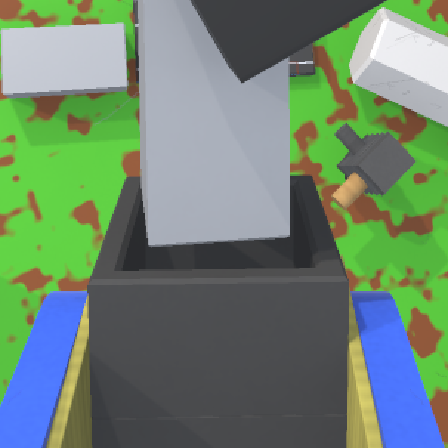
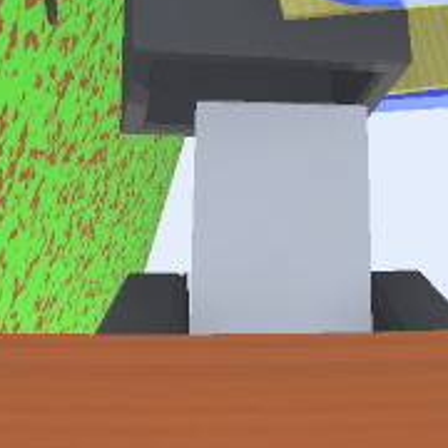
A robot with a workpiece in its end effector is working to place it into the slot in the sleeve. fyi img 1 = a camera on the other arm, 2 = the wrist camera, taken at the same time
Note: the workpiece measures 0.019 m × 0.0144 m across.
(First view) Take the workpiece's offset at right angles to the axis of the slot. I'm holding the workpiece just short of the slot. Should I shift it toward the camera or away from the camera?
I should shift it away from the camera.

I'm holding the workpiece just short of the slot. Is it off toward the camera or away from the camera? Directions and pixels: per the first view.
It's off toward the camera.

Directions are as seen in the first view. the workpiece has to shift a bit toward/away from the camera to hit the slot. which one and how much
away, 3.0 mm

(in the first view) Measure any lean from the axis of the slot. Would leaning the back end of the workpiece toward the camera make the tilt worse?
No

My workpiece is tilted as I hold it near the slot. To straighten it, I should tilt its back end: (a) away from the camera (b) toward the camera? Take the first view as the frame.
b

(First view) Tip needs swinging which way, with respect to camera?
Away from the camera.

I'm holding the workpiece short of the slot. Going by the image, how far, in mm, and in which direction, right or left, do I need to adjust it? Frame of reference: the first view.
1.2 mm, right

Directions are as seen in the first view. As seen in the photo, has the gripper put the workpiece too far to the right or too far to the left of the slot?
It has put it too far to the left.

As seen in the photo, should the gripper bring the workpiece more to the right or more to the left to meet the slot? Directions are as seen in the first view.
It should bring it more to the right.

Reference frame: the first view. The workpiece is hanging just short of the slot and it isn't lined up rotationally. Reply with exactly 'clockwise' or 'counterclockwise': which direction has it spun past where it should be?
counterclockwise
